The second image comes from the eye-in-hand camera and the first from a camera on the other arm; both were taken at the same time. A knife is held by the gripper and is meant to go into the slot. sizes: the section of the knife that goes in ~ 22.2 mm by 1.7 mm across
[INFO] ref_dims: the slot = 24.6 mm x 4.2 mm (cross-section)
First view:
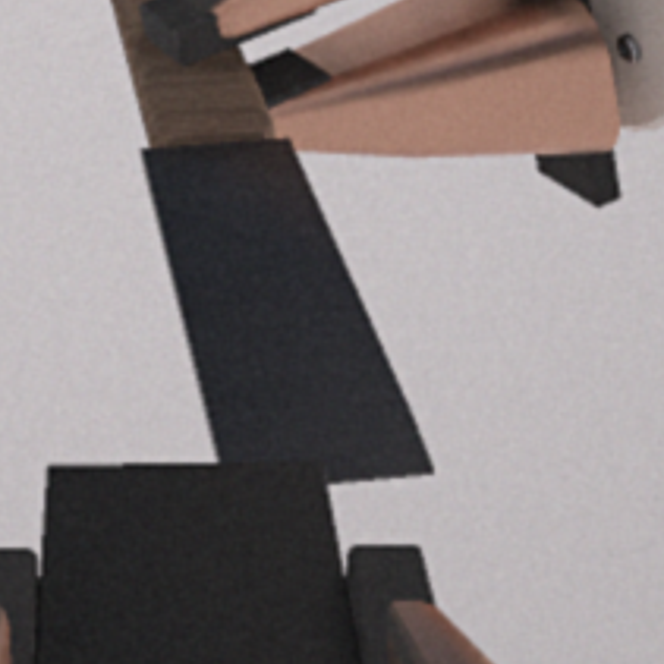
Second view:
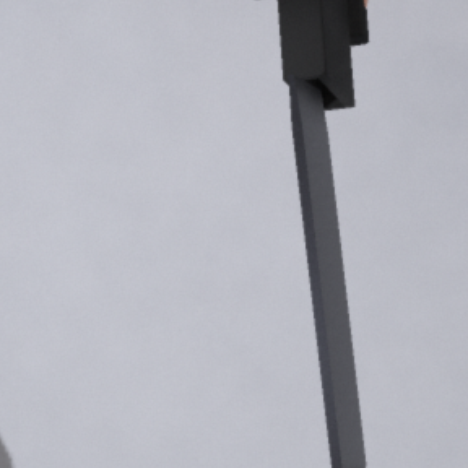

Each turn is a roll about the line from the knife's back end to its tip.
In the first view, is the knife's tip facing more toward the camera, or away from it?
toward

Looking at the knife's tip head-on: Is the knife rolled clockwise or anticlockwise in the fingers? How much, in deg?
clockwise, 12°

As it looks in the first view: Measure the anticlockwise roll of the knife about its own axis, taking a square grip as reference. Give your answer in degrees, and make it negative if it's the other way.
-12

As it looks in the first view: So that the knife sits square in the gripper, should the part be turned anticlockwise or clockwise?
anticlockwise
